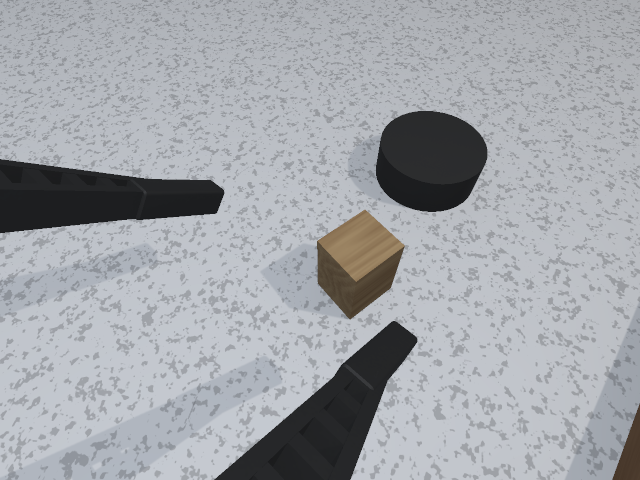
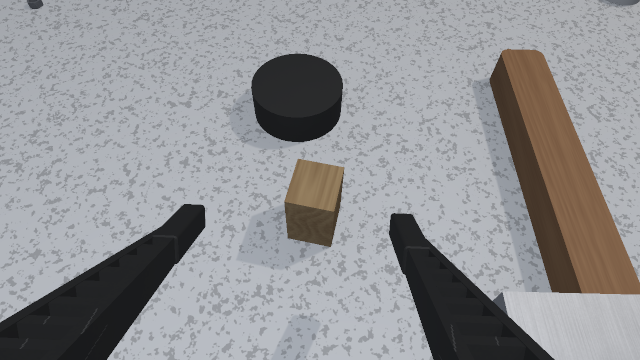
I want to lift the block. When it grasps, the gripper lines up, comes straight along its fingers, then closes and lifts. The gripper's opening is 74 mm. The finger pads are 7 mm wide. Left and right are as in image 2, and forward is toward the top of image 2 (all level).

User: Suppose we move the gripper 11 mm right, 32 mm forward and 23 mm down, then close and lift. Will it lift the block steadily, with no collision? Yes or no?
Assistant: Yes
